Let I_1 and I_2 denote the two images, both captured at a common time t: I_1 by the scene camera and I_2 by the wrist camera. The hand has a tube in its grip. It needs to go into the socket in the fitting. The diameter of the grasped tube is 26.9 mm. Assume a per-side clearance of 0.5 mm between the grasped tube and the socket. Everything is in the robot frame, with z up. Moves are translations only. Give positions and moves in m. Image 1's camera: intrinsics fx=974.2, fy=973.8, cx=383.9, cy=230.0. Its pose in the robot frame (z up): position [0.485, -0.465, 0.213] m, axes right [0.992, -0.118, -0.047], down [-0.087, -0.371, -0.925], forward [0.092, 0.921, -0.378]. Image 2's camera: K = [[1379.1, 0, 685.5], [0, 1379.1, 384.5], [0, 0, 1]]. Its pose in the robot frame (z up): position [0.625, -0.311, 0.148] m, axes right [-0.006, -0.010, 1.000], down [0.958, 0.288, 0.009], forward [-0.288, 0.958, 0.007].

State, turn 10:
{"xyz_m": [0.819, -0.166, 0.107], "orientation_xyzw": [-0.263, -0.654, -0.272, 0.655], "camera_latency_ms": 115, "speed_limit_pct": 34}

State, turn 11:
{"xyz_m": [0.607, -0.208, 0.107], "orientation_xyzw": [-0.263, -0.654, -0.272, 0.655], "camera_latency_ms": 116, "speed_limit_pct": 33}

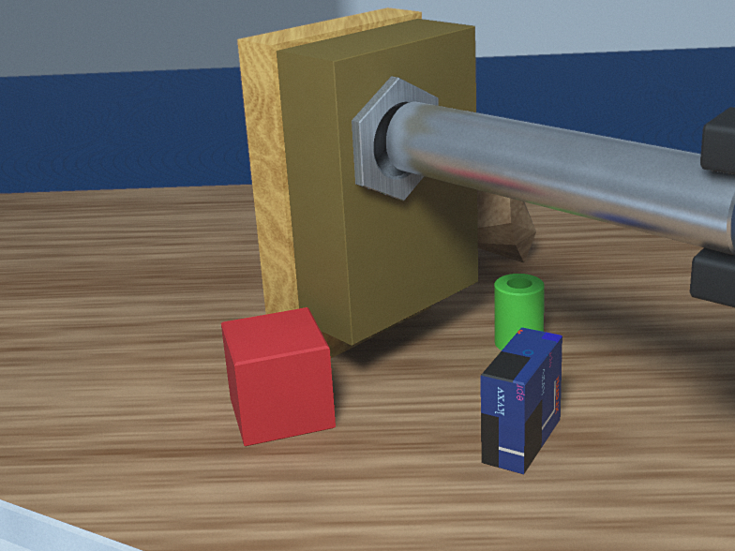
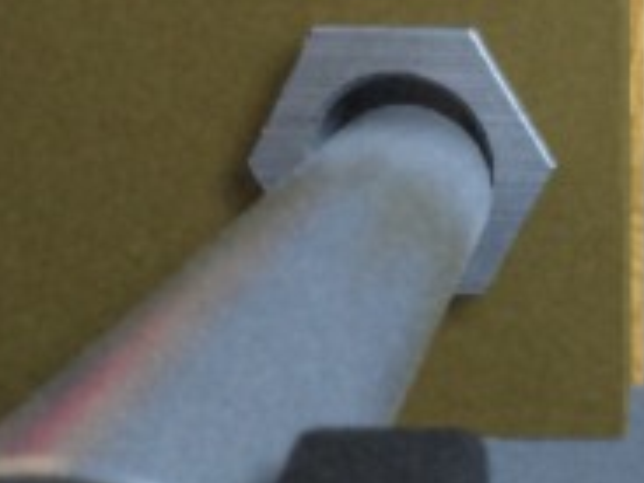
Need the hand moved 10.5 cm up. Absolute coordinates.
[0.607, -0.208, 0.212]
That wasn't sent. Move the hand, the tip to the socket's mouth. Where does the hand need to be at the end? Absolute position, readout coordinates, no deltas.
[0.603, -0.208, 0.106]
